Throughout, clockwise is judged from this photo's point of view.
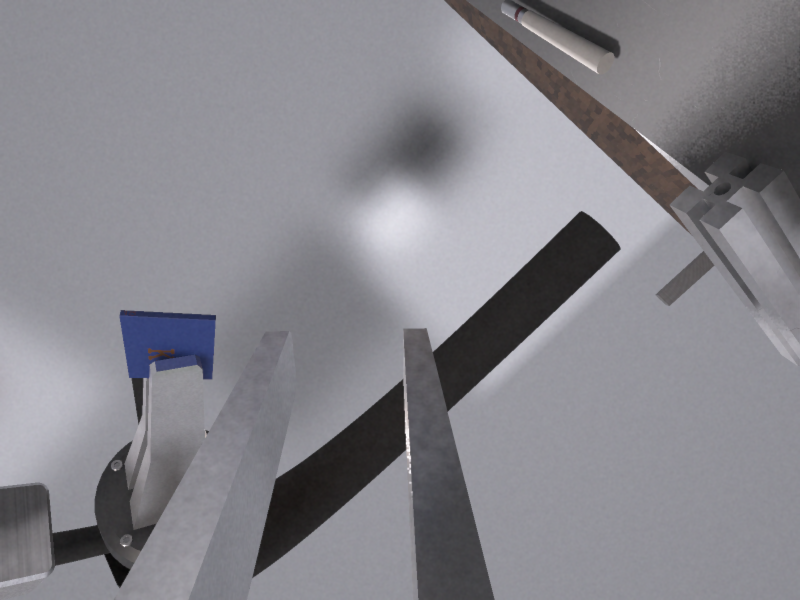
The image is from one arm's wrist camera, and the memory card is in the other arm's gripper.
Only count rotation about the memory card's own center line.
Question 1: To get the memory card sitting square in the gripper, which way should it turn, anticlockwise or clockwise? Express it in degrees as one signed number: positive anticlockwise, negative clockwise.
14
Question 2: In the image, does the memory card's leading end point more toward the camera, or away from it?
Toward
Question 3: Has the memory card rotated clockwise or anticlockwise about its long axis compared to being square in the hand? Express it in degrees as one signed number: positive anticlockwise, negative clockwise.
-14
